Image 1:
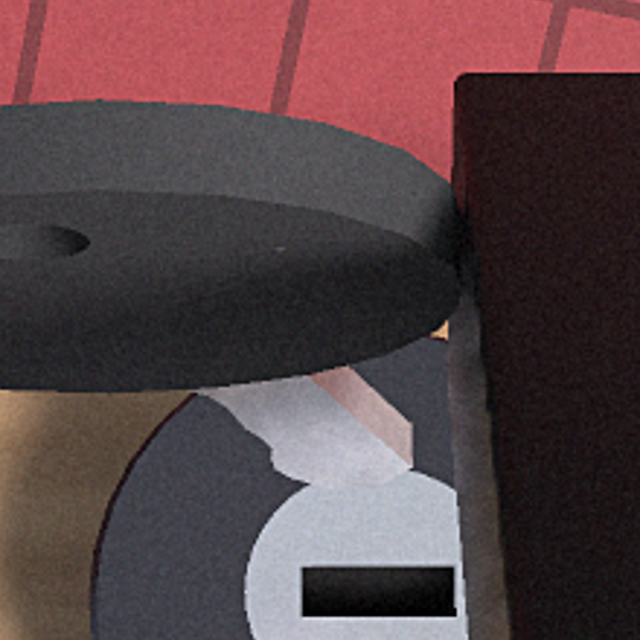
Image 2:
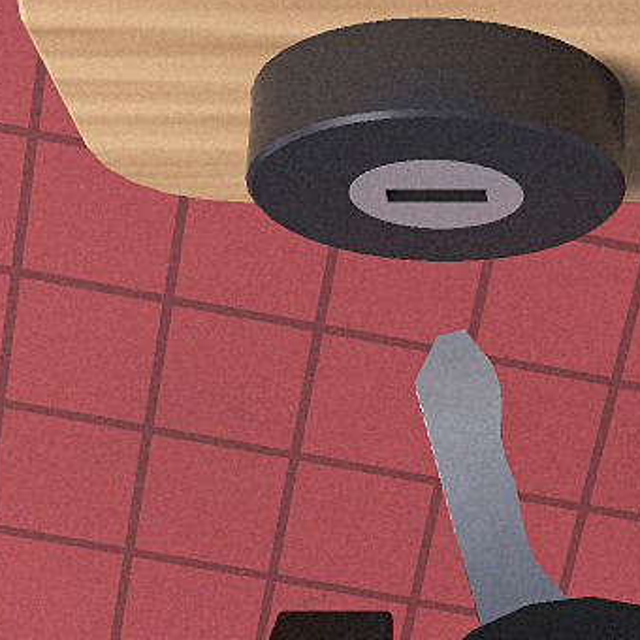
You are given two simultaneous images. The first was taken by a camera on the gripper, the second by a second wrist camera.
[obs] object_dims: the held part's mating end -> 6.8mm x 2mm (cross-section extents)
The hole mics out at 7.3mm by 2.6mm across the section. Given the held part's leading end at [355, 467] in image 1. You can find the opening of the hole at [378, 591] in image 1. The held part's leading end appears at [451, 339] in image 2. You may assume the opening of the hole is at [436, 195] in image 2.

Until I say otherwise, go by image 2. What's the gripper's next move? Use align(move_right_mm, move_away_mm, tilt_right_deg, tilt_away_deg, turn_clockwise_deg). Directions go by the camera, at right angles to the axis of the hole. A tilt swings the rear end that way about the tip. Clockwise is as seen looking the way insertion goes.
align(-1.4, -2.3, -15, 9, 0)
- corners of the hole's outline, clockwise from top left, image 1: [301, 566], [454, 565], [456, 616], [301, 617]
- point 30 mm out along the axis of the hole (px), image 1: [394, 338]
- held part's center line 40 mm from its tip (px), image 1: [39, 208]
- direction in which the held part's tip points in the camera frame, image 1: [0.27, 0.25, 0.93]
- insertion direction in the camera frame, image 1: [0.00, 0.40, 0.92]
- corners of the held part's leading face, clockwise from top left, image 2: [437, 336], [464, 329], [466, 341], [438, 349]
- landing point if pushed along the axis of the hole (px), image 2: [454, 207]
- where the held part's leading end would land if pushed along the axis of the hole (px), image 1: [352, 544]
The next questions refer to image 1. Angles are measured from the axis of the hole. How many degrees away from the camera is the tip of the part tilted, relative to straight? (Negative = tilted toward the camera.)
9°
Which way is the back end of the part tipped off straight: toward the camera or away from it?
The back end is tipped toward the camera.
